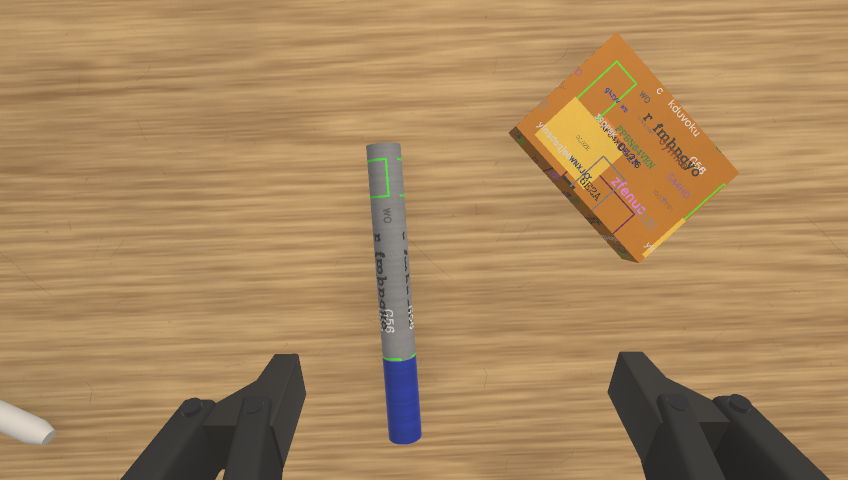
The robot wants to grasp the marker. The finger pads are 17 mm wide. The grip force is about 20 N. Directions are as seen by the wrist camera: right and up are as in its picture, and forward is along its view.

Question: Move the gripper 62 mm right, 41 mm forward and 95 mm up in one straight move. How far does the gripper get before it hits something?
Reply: All the way
